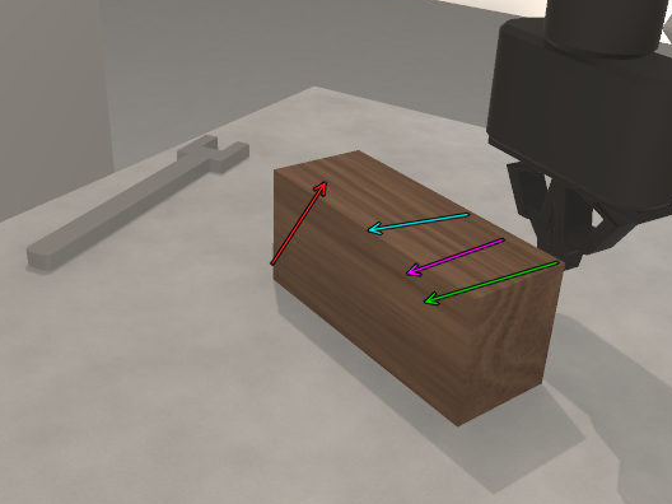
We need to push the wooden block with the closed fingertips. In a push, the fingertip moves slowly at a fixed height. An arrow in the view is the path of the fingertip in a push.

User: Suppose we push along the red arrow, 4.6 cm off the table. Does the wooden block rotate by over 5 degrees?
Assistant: Yes.
